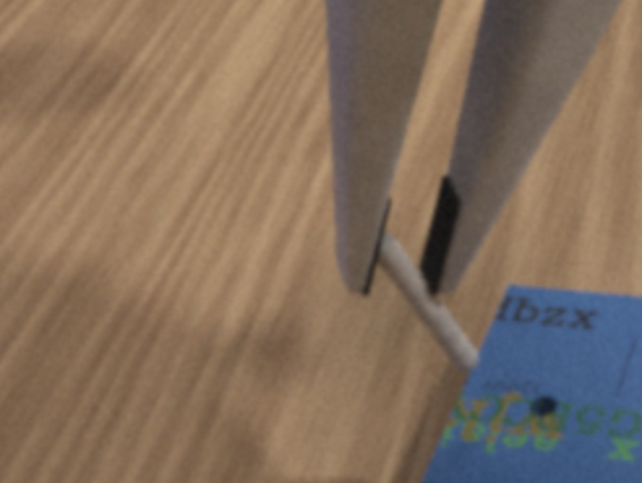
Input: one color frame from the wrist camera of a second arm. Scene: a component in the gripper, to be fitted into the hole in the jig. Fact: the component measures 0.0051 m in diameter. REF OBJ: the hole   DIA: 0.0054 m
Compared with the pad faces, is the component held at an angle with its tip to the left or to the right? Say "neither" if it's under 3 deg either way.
right
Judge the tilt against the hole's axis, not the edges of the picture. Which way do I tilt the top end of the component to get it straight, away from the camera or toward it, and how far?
Away from the camera, 2 degrees
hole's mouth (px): x=542, y=405
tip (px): x=470, y=367
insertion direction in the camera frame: [0.10, 0.86, 0.51]
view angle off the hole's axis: 48 deg
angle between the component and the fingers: 41 deg
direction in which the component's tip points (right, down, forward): [0.43, 0.73, 0.53]
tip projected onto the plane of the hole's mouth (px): x=479, y=419
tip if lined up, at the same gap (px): x=535, y=353
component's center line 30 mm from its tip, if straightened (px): x=450, y=239
